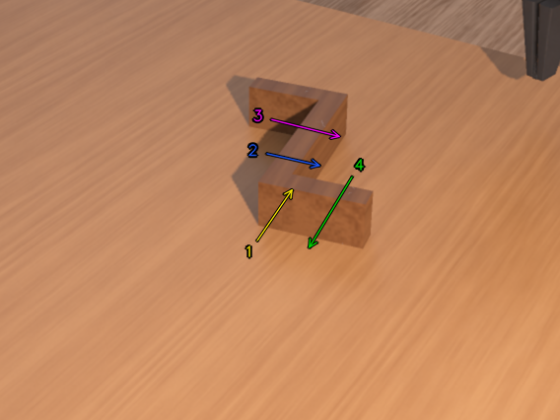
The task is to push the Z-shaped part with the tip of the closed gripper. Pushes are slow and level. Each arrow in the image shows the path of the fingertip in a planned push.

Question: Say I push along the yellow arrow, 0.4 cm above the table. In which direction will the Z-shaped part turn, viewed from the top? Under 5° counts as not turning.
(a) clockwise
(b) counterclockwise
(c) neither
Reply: c
